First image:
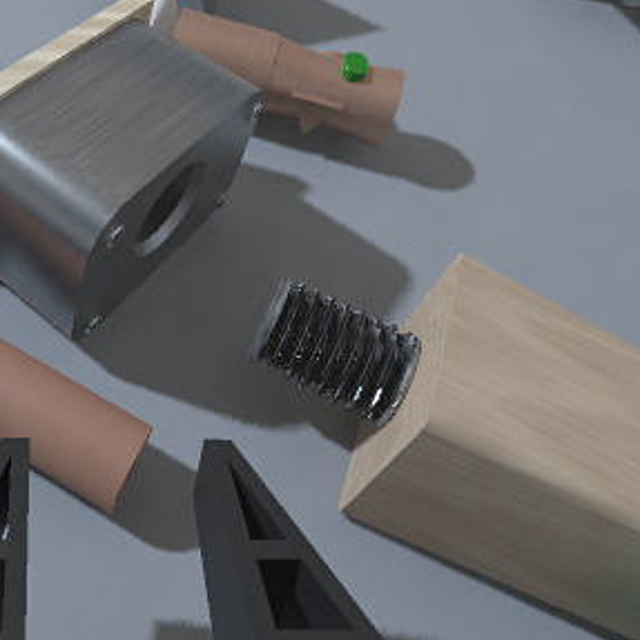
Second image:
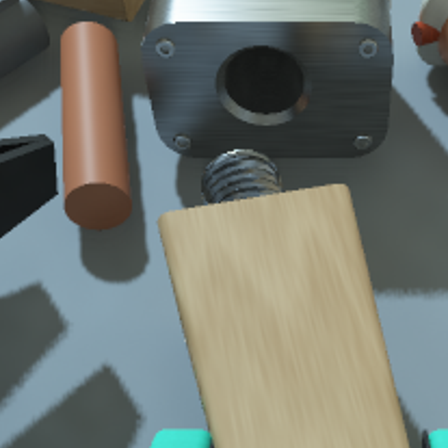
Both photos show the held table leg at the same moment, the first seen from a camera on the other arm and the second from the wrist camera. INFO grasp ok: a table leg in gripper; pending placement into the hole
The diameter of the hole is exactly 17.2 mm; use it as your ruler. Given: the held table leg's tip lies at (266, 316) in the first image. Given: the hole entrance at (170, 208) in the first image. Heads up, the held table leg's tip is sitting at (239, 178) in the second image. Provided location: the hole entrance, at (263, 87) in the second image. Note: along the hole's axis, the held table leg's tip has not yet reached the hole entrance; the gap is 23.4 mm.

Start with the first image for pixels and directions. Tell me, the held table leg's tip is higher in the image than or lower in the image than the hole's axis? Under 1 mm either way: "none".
lower
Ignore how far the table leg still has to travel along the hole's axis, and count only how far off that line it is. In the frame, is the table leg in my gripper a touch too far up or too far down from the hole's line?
down
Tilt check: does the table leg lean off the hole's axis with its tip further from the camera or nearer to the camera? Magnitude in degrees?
8.6° nearer
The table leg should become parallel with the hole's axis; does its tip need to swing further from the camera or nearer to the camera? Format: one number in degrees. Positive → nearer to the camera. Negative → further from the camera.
-8.6
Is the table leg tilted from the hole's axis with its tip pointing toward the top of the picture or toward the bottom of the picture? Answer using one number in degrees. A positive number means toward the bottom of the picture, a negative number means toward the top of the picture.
9.9
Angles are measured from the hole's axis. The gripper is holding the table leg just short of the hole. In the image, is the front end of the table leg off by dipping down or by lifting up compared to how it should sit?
down
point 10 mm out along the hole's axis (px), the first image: (217, 241)
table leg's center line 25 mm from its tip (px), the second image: (262, 272)
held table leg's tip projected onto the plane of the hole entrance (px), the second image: (245, 101)
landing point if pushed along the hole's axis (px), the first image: (152, 235)
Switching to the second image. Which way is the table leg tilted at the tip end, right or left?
Left
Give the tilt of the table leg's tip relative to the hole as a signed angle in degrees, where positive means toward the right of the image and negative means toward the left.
-13.0°
